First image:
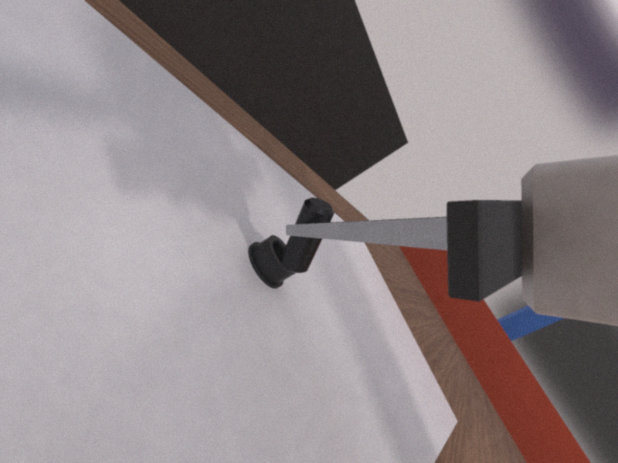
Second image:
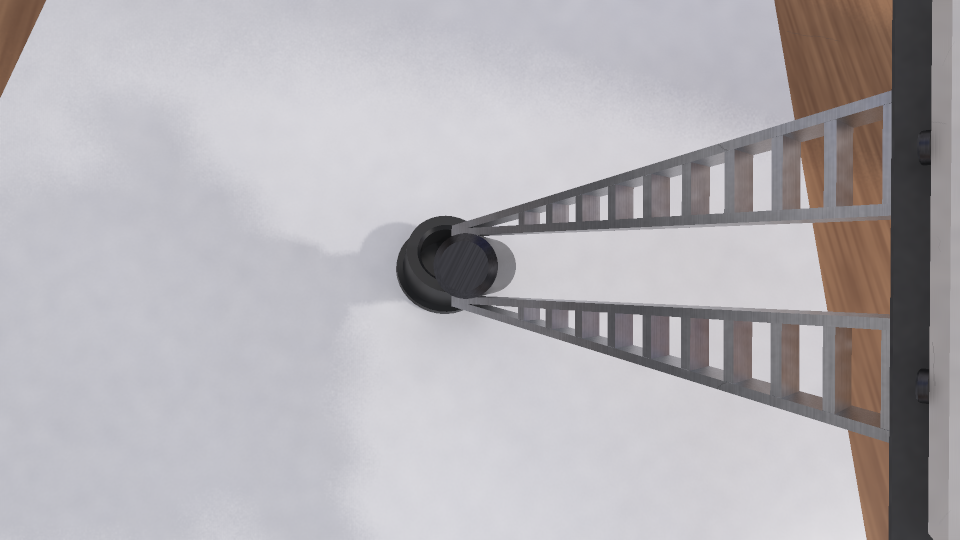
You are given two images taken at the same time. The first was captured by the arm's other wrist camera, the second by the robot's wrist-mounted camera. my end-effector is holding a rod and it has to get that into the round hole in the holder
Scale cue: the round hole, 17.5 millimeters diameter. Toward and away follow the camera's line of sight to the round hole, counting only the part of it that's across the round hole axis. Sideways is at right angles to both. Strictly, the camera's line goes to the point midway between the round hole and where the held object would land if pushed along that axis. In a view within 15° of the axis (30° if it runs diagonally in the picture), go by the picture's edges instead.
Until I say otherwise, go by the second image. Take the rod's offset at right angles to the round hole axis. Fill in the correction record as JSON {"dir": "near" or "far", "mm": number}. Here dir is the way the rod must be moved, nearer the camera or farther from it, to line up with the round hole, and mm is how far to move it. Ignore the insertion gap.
{"dir": "far", "mm": 0.9}
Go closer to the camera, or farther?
Farther.
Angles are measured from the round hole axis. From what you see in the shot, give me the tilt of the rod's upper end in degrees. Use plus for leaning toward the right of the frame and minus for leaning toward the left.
-10°
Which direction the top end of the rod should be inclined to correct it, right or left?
It should be inclined to the right.
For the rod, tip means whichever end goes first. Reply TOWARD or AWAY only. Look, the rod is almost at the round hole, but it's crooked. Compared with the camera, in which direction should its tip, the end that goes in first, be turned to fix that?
TOWARD
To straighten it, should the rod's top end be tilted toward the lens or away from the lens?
Away from the lens, 32 degrees.
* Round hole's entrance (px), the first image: (283, 254)
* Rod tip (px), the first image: (293, 266)
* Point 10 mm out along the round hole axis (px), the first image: (297, 245)
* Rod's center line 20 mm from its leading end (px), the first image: (306, 236)
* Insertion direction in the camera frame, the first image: [-0.81, 0.51, 0.27]
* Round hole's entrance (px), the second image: (449, 253)
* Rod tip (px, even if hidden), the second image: (490, 266)
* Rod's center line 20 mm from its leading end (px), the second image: (478, 266)
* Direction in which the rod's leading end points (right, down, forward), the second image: [0.19, -0.01, 0.98]
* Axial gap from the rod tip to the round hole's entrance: 5.3 mm
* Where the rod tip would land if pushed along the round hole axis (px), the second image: (486, 273)
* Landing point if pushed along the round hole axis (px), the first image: (285, 270)
